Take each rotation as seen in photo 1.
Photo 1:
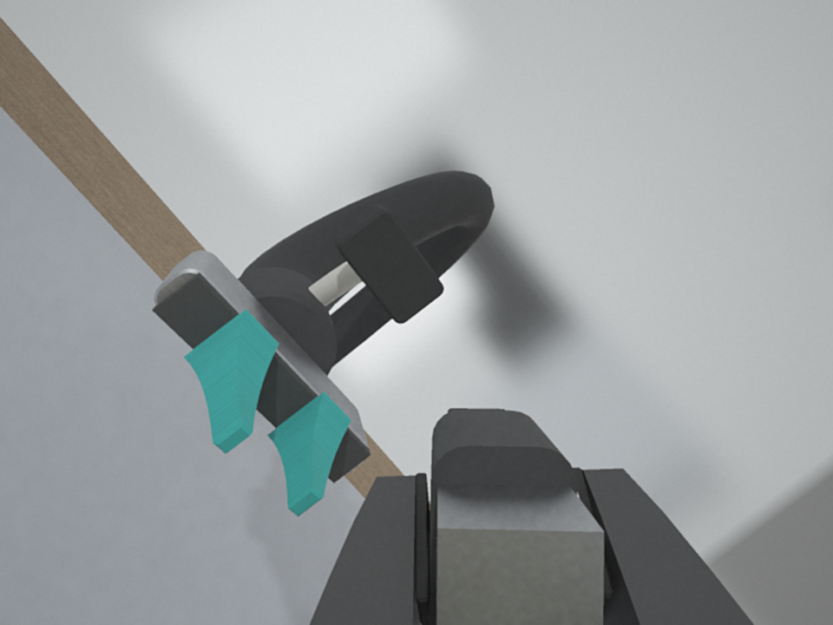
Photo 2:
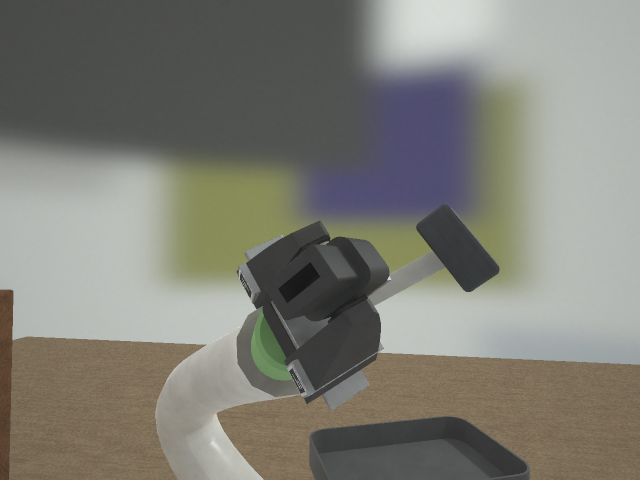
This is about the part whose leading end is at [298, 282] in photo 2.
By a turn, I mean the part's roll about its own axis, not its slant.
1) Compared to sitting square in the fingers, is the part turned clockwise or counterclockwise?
clockwise
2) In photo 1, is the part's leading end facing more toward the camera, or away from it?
away
